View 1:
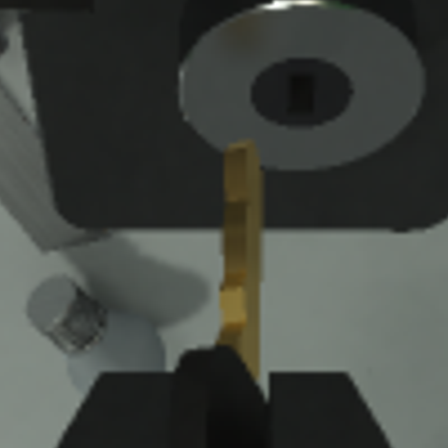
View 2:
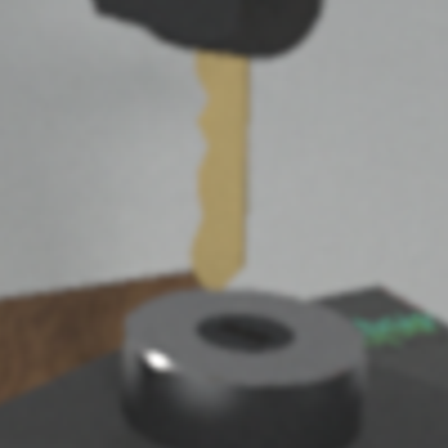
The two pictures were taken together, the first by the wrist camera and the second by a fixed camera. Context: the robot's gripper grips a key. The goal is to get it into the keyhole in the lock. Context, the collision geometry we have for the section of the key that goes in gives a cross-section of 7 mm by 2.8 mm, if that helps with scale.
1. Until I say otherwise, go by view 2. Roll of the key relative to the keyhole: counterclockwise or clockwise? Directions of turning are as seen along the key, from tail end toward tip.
Counterclockwise

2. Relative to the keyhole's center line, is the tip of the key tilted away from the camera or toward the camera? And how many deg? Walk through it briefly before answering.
Tip at (216, 285)
30 mm back along its center line: (221, 66)
If it were straight, that would be at (226, 64)
The difference has a component of 2.3 px toward the camera
At about 2.58 px/mm, that's 2.3 / 2.58 = 0.9 mm
Its tail end leans asin(0.9 / 30) = 2° that way, so its tip points away from the camera
=> 2° away

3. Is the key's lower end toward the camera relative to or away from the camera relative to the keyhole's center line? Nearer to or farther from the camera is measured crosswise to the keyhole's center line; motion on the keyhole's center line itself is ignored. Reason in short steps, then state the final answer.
View 2: tip at (216, 285), keyhole at (245, 333)
View 1: tip at (244, 146), keyhole at (301, 93)
Let g be the gap along the axis, d the offset away from view 2's camera, and s the offset to the right in view 2
s ≈ -4.0 mm
In view 2 it looks 5.8 mm out along the axis: 0.92 g + 0.38 d = 5.8
In view 1 it looks -7.4 mm across the axis (right is positive): 0.87 d + 0.49 s = -7.4
Solving: g = 8.9 mm, d = -6.3 mm
=> Toward

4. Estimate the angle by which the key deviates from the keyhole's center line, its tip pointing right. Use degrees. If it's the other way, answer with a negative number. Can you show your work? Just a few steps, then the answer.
Tip at (216, 285)
30 mm back along its center line: (221, 66)
If it were straight, that would be at (226, 64)
The difference has a component of 5.0 px left
At about 7.88 px/mm, that's 5.0 / 7.88 = 0.6 mm
Its tail end leans asin(0.6 / 30) = 1° that way, so its tip points right
=> 1
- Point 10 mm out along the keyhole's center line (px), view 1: (305, 153)
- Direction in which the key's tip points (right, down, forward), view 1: [0.04, -0.82, 0.57]
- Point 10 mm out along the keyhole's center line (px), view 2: (248, 261)
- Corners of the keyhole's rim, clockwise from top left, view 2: (214, 328), (228, 321), (276, 338), (261, 345)
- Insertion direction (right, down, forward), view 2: [-0.02, 0.98, 0.17]
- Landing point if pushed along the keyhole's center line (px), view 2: (213, 349)
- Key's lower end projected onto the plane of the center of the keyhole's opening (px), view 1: (243, 94)
